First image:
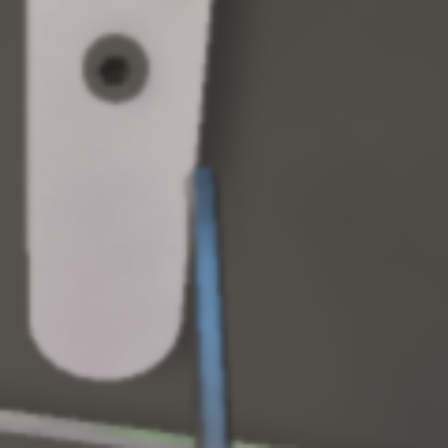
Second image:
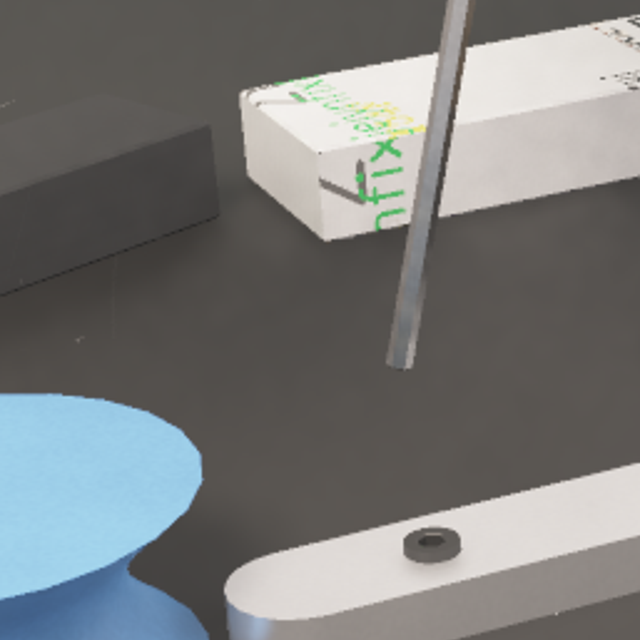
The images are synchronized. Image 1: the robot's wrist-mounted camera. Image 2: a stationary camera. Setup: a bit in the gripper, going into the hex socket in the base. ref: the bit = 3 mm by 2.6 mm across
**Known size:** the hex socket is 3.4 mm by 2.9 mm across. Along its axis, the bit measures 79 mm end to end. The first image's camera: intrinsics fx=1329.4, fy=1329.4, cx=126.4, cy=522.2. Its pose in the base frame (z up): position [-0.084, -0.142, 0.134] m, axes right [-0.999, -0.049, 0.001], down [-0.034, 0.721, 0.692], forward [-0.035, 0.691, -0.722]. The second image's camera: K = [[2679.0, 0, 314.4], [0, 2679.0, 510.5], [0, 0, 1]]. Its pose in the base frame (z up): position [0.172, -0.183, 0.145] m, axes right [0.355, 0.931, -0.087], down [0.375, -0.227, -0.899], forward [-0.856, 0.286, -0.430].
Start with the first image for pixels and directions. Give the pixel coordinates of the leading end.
(201, 176)
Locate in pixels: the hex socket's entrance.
(115, 72)
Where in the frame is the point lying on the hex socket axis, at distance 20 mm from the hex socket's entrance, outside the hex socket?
(114, 174)
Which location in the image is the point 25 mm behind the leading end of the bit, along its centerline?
(211, 403)
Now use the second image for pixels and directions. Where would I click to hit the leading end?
(398, 366)
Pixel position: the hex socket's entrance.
(431, 539)
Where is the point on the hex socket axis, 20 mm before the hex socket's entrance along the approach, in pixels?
(419, 379)
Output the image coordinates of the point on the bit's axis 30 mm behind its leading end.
(442, 109)
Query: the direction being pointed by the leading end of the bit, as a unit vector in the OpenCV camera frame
[-0.15, 0.93, 0.33]
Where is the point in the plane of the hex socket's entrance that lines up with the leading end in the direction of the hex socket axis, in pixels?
(410, 512)
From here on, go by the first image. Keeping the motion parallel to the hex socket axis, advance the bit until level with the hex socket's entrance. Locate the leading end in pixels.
(193, 82)
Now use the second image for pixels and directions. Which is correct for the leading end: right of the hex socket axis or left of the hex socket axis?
left
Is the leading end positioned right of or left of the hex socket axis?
left
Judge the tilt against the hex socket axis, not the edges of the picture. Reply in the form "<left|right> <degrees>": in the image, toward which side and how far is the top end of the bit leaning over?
right 14
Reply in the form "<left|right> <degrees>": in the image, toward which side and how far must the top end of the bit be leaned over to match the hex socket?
left 14
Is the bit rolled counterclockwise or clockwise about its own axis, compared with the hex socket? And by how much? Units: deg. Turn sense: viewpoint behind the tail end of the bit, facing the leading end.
Hard to tell from this view: somewhere between 4° clockwise and 26° counterclockwise. I'd look again from closer, or from another side.
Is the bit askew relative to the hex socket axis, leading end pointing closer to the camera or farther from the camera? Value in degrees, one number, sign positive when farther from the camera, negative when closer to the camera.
-6
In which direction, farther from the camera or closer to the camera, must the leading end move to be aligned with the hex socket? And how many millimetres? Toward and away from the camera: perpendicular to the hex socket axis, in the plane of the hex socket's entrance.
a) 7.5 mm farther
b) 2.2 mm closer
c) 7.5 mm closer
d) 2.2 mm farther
c
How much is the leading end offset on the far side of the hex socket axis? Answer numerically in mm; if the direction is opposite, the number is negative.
7.5
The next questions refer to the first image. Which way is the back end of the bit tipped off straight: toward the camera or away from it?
The back end is tipped away from the camera.
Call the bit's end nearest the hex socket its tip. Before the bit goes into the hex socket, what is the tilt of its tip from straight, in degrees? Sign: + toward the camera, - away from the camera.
+15°
